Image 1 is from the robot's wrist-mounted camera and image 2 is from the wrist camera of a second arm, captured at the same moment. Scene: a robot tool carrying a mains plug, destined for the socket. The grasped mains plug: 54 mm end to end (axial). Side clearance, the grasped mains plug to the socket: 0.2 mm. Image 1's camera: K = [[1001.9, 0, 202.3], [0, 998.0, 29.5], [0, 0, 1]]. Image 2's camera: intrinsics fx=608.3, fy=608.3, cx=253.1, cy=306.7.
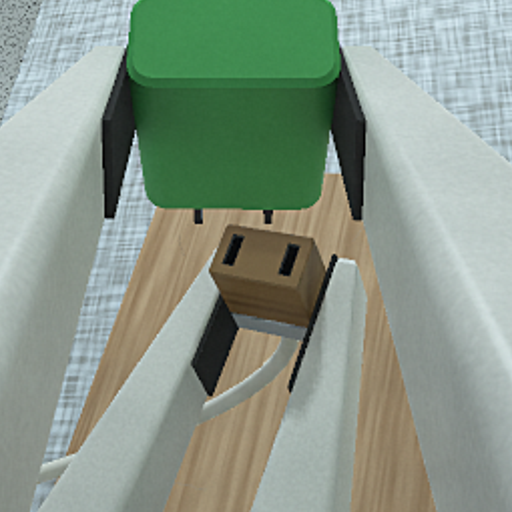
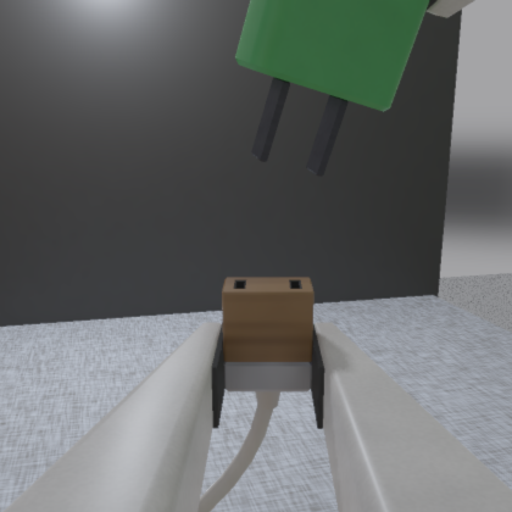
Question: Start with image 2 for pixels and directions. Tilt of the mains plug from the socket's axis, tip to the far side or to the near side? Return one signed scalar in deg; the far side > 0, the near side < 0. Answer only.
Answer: 3
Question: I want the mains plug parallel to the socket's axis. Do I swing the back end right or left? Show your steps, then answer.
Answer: Tip at (286, 165)
20 mm back along its center line: (318, 65)
If it were straight, that would be at (287, 60)
The difference has a component of 30.8 px right
At about 5.18 px/mm, that's 30.8 / 5.18 = 5.9 mm
Its back end leans asin(5.9 / 20) = 17° that way, so its tip points left
Final answer: Left
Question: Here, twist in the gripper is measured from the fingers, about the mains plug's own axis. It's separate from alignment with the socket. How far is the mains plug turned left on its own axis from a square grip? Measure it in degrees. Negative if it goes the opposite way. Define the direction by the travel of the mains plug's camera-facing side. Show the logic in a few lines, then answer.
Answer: Across its tip, its midline runs from (255, 157) to (317, 173)
Square in the fingers, that would run from (255, 157) to (317, 173)
So it's rolled about 0°
Final answer: 0
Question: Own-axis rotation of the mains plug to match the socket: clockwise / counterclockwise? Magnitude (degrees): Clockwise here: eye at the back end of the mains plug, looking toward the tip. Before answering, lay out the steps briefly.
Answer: Across its tip, its midline runs from (255, 157) to (317, 173)
Matched to the socket, that would run from (253, 155) to (319, 175)
So it's rolled about 19° counterclockwise
Final answer: Clockwise, 19°
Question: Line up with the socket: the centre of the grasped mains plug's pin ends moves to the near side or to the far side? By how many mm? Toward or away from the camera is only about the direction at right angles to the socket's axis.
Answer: Far side, 6.4 mm
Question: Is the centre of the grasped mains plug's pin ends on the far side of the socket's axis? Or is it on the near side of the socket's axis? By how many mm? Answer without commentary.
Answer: Near side, 6.4 mm
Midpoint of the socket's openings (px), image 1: (260, 254)
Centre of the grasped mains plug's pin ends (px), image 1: (233, 209)
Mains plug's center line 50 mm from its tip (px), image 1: (233, 52)
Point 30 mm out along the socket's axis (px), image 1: (221, 170)
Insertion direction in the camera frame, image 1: [0.29, 0.69, 0.67]
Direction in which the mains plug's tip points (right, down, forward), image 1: [0.02, 0.60, 0.80]
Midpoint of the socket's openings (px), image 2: (267, 284)
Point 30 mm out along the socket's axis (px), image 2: (267, 149)
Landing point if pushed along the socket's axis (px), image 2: (285, 292)
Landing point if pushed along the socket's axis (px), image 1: (268, 284)
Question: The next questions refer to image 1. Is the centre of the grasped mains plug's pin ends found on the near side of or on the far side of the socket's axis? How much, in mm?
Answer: Near side, 7.4 mm
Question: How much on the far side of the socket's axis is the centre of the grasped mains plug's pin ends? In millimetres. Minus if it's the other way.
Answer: -7.4
